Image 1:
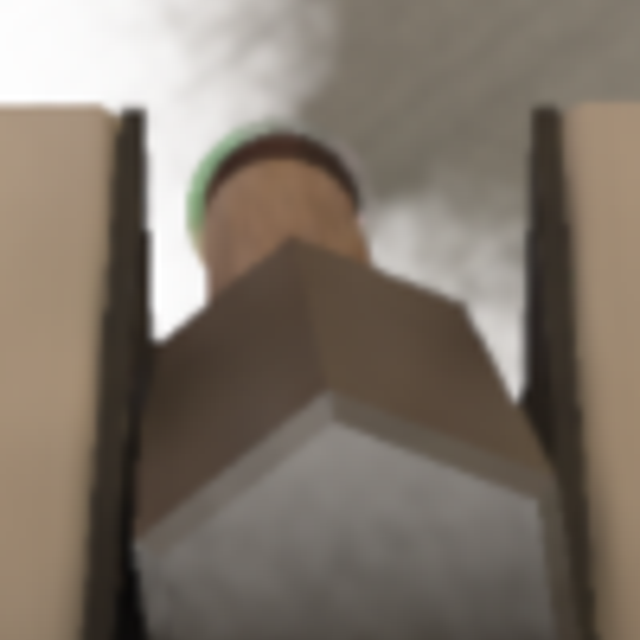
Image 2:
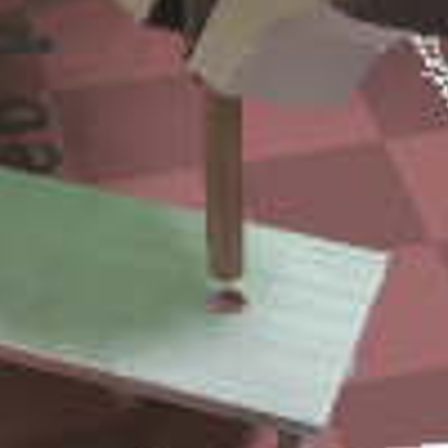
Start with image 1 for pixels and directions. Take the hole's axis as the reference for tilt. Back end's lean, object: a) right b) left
a
